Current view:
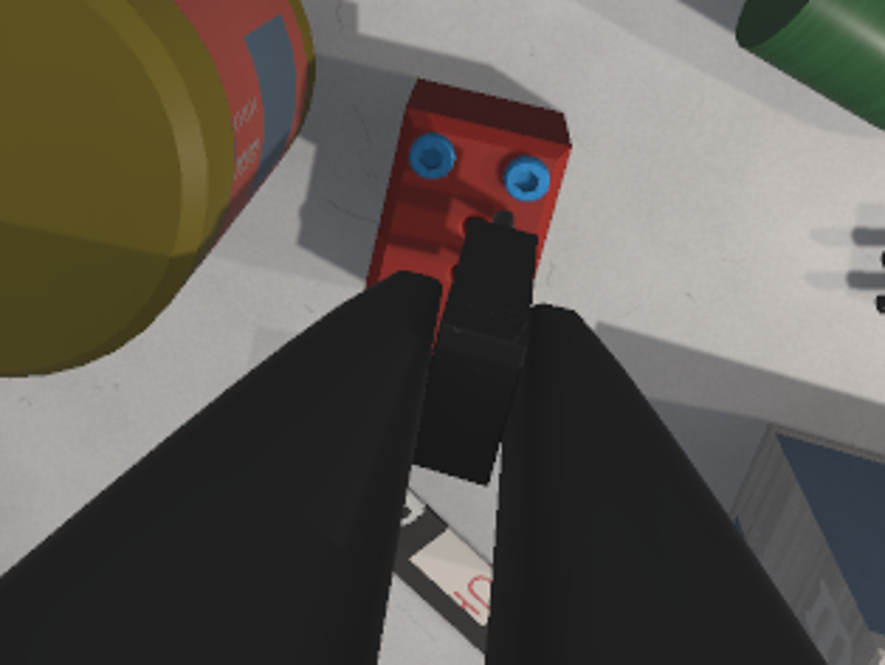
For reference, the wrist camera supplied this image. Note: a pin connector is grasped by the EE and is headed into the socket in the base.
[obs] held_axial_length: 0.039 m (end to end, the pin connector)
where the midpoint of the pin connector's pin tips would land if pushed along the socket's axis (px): x=497, y=239
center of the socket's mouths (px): x=468, y=252
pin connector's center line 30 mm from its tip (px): x=474, y=356
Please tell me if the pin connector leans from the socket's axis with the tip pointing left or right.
right
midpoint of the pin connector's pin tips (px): x=497, y=243
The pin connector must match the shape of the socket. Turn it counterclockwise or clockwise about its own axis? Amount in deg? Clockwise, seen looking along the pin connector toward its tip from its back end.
clockwise, 0.2°
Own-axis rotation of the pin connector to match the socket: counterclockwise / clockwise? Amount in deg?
clockwise, 0.2°
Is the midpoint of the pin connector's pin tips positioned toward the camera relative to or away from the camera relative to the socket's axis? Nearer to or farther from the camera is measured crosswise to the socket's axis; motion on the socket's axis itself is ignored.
toward
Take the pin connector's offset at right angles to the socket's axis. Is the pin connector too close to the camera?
Yes.
